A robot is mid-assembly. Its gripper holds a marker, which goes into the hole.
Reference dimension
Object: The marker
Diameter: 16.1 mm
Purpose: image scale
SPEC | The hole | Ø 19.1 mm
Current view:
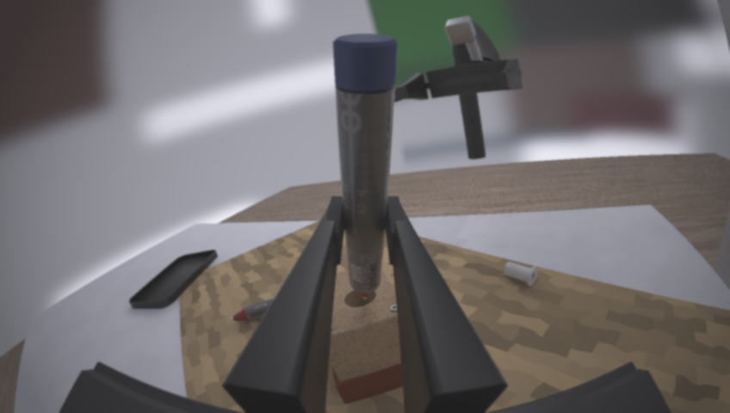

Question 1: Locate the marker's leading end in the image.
(364, 298)
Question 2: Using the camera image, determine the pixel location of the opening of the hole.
(360, 297)
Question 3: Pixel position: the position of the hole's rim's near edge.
(362, 306)
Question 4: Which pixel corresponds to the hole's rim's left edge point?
(344, 301)
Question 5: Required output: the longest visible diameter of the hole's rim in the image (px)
33
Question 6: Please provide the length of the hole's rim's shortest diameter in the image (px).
18
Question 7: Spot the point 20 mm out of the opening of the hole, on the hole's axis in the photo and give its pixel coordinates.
(351, 268)
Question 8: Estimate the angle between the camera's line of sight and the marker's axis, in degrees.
27
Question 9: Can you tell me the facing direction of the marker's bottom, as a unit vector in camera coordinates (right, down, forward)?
[0.00, 0.72, 0.70]
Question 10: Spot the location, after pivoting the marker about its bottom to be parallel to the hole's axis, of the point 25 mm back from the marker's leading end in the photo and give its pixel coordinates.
(354, 260)
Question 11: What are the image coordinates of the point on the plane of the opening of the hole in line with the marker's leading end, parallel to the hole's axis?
(365, 301)
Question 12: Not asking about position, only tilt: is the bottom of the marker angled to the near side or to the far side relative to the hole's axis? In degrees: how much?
29° to the far side
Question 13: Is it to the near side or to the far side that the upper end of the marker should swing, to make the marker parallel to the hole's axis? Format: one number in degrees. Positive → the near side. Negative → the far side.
-29
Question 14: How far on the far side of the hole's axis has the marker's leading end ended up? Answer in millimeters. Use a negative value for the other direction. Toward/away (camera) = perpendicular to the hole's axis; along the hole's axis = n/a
-5.8
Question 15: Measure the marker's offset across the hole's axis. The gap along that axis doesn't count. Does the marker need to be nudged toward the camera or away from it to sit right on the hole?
Away from it
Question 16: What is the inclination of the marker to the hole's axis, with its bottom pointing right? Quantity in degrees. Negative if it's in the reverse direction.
-7
